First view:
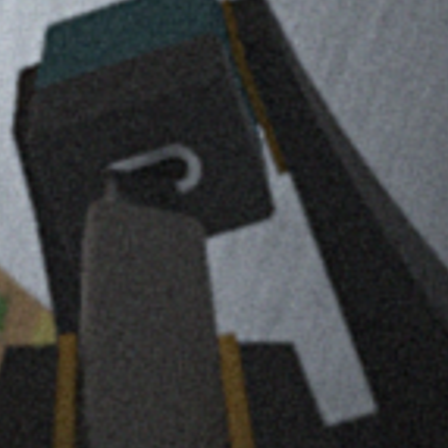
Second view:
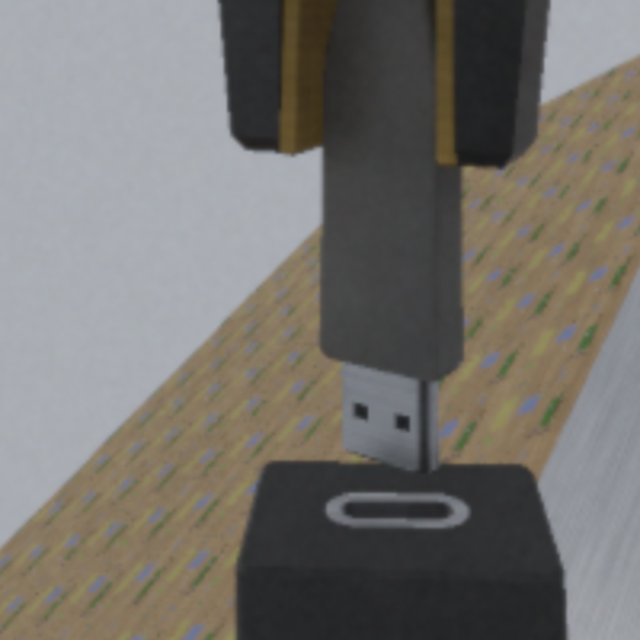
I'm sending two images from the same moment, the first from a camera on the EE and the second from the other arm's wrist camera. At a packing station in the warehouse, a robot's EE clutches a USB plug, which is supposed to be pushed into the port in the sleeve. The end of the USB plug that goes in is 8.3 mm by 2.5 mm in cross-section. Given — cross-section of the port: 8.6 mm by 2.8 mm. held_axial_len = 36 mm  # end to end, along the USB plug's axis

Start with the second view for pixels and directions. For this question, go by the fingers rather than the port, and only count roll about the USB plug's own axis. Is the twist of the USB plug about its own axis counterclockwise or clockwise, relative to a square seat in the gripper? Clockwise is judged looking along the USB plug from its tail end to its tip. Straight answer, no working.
clockwise
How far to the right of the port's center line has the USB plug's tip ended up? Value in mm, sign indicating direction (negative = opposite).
0
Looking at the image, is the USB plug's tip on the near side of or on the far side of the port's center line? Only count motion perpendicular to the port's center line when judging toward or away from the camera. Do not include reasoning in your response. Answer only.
far side
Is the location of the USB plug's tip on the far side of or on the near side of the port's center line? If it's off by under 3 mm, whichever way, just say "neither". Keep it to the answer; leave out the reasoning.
neither
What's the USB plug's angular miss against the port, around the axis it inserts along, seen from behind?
30 degrees clockwise
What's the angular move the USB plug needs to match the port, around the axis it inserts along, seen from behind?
30 degrees counterclockwise
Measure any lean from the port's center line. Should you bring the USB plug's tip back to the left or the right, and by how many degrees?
The right, 2°
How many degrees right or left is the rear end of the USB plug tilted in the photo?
2° right.
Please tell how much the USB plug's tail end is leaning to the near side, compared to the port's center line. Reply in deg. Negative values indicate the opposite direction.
-1
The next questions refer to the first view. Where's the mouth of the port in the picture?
(150, 176)
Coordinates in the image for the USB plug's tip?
(141, 184)
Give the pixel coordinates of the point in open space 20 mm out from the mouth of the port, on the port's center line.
(154, 335)
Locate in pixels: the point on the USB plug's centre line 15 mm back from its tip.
(146, 296)
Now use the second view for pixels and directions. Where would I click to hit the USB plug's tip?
(389, 458)
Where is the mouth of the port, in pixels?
(397, 510)
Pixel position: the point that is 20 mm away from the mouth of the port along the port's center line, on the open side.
(390, 232)
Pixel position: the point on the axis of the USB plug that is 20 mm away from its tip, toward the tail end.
(391, 188)
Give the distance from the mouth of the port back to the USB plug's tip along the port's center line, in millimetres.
3 mm
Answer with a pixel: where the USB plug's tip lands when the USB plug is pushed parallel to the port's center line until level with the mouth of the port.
(390, 500)
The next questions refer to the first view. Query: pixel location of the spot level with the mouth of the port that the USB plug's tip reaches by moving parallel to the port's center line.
(140, 165)
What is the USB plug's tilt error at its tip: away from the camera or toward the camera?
The tip is off by 2° away from the camera.
